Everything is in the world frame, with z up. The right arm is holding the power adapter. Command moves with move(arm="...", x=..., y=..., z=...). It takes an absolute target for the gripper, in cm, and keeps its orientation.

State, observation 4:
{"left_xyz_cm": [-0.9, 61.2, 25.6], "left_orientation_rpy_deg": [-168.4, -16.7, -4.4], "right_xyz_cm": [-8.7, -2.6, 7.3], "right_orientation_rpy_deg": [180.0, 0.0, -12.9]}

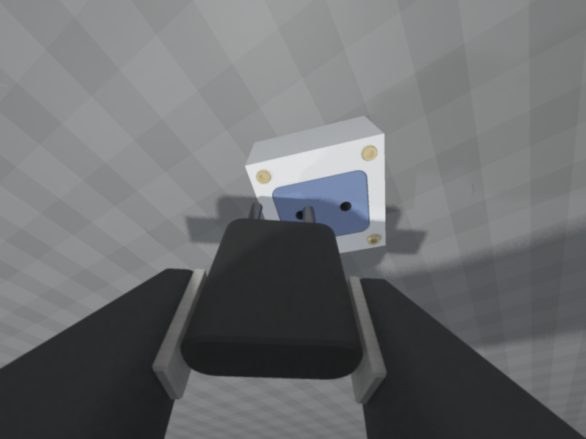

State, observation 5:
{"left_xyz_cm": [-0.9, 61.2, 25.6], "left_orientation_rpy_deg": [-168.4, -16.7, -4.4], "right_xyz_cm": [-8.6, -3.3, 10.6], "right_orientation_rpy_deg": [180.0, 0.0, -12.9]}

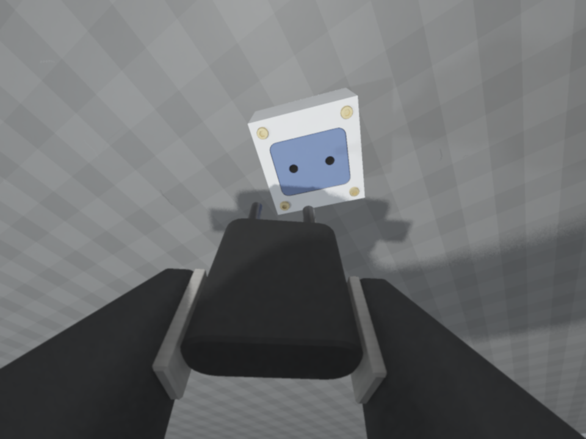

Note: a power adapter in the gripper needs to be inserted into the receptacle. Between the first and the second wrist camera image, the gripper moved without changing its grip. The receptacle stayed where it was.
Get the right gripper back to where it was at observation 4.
move(arm="right", x=-8.7, y=-2.6, z=7.3)
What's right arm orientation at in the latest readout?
[180.0, 0.0, -12.9]
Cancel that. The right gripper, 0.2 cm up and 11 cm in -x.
move(arm="right", x=-19.6, y=-3.3, z=10.8)
